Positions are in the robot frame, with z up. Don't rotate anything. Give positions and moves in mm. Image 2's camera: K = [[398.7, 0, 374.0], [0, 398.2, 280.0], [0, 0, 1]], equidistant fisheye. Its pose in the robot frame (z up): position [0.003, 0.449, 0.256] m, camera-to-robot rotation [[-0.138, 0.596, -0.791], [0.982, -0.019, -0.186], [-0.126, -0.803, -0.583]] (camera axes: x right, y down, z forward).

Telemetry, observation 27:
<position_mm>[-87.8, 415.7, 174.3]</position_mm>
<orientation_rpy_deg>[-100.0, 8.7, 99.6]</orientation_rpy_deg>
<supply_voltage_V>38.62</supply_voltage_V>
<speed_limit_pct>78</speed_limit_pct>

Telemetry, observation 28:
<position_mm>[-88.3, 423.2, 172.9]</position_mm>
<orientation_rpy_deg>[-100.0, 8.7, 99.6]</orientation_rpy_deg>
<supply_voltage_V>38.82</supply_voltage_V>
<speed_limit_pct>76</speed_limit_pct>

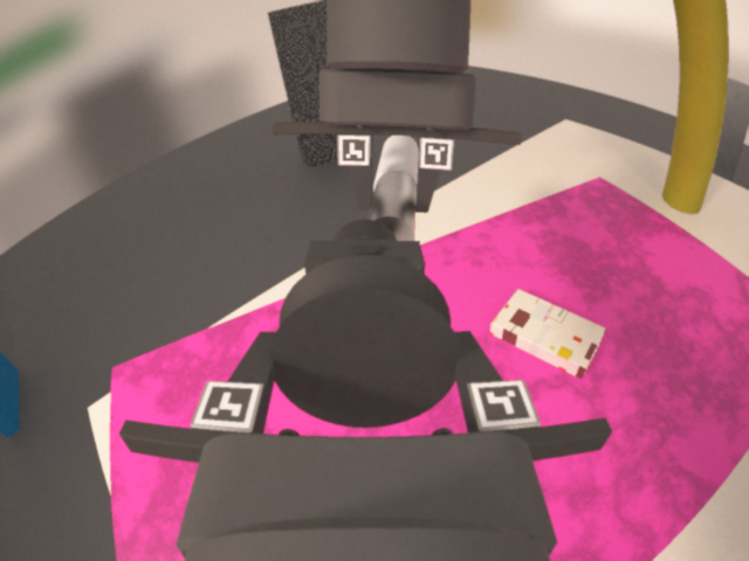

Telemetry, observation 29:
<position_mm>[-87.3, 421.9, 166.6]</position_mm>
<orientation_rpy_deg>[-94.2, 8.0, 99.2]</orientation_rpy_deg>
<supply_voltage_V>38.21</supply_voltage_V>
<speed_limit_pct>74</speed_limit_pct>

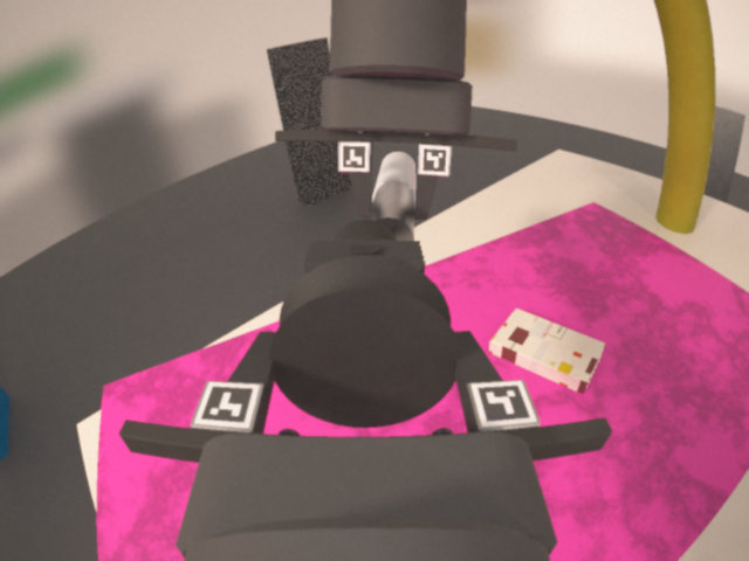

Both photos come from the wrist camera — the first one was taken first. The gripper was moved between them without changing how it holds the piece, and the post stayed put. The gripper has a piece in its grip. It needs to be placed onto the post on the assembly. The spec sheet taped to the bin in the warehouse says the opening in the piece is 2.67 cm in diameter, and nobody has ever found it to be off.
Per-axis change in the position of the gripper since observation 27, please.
[0.5, 6.2, -7.7]
